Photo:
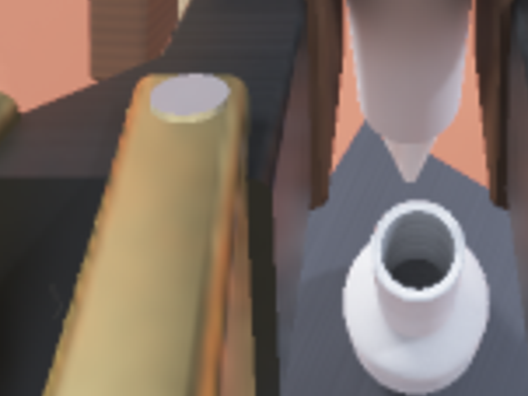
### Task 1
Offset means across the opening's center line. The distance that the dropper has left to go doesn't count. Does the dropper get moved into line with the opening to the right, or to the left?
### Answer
right

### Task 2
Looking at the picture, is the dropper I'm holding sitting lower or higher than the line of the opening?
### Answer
higher
